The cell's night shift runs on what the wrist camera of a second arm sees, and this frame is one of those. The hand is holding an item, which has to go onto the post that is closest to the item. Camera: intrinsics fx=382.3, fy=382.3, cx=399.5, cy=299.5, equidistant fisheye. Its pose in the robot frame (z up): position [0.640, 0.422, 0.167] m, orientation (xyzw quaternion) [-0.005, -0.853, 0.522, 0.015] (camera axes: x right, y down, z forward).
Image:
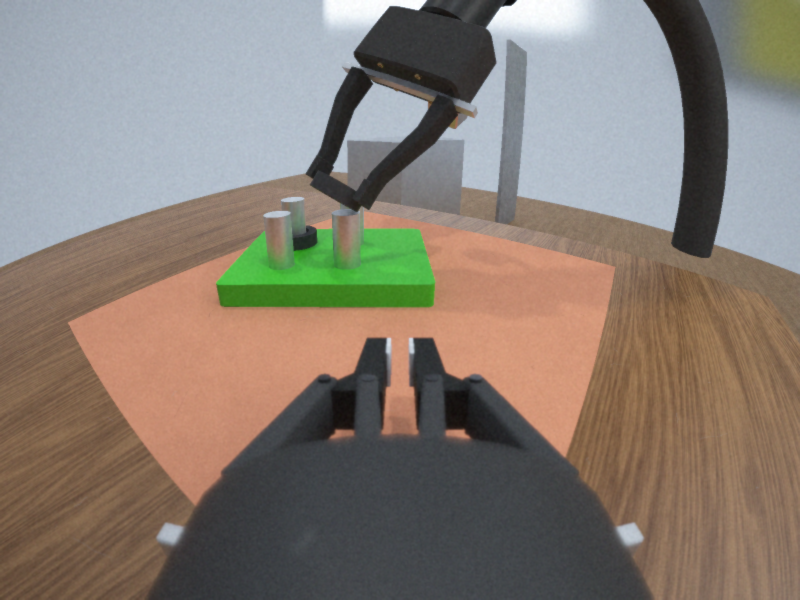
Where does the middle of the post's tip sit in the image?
(345, 212)

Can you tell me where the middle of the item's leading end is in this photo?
(333, 198)

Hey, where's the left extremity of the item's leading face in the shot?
(309, 185)

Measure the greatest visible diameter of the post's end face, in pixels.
28

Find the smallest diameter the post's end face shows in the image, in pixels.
7

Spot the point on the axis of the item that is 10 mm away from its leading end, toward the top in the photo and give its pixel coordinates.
(340, 187)

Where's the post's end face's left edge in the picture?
(331, 213)

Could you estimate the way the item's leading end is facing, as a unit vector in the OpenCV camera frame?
[-0.51, 0.85, 0.12]

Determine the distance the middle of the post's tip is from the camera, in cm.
29.5 cm

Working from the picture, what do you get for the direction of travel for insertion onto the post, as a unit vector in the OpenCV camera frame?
[-0.02, 0.89, 0.45]

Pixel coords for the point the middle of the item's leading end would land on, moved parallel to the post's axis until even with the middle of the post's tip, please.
(333, 214)

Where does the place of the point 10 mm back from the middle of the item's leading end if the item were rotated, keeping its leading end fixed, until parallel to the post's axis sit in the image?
(333, 185)

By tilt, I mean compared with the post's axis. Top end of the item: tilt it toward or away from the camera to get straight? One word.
toward

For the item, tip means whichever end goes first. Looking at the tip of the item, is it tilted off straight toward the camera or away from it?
Toward

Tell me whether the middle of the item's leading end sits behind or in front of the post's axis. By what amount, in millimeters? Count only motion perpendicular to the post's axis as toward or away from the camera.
Hard to tell from this view: somewhere between 6 mm in front and 7 mm behind. I'd look again from closer, or from another side.

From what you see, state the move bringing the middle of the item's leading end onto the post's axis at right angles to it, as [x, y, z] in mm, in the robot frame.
[-8.5, -4.5, 0.0]

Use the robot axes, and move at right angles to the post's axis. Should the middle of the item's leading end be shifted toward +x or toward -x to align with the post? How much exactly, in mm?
9 mm -x

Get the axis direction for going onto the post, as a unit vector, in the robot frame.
[0.00, 0.00, -1.00]
